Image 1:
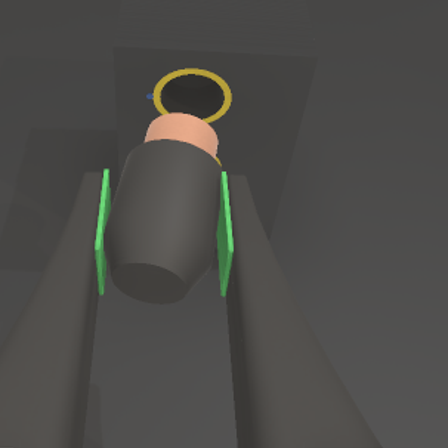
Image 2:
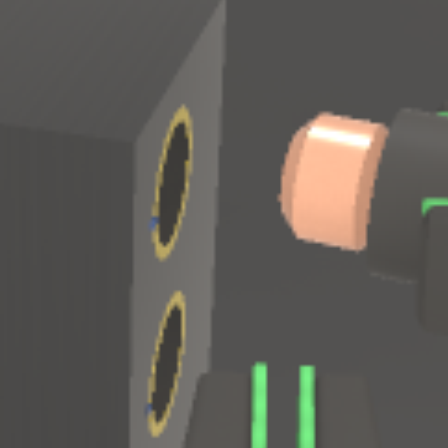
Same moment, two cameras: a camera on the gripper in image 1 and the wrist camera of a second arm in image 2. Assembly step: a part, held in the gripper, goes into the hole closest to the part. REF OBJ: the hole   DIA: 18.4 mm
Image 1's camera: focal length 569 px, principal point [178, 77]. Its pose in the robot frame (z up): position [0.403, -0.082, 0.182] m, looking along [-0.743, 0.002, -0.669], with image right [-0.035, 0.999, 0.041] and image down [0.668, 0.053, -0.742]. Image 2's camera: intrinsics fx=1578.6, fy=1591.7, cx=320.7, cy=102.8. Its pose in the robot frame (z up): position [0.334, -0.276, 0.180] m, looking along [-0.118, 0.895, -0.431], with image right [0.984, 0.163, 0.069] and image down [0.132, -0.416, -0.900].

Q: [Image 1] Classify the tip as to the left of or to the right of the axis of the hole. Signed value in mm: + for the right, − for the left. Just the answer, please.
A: -1.9
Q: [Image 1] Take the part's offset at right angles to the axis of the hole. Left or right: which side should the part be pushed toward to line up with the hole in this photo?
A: right
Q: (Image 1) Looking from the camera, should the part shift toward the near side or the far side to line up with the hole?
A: Far side
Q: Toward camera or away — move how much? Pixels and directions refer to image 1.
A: 5.7 mm away from the camera.
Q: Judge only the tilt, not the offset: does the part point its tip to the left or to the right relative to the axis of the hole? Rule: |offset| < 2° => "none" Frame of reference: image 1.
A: right
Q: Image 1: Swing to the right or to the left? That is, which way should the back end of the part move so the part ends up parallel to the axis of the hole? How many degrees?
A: right, 8°
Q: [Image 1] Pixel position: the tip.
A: [184, 131]
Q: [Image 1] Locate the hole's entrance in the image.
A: [192, 98]
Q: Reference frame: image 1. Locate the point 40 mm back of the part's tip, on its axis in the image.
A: [151, 273]
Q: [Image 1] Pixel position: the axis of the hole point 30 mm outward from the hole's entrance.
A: [190, 183]
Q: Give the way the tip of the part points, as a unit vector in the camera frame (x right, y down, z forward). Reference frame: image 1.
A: [0.17, -0.65, 0.74]
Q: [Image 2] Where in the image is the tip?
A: [294, 172]
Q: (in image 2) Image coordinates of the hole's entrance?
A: [173, 183]
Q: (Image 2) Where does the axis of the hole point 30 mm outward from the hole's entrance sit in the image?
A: [376, 212]
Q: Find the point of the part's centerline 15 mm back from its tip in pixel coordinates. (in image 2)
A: [396, 192]
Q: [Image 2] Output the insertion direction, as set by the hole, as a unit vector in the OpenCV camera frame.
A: [-0.98, -0.13, 0.12]
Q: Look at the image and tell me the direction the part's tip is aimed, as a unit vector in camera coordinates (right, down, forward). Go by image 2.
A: [-0.95, -0.18, 0.24]
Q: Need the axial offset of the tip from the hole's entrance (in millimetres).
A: 18.1 mm
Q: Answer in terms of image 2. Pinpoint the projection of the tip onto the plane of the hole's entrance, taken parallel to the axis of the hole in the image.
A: [170, 154]
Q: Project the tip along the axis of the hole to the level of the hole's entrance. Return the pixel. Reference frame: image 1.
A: [185, 83]
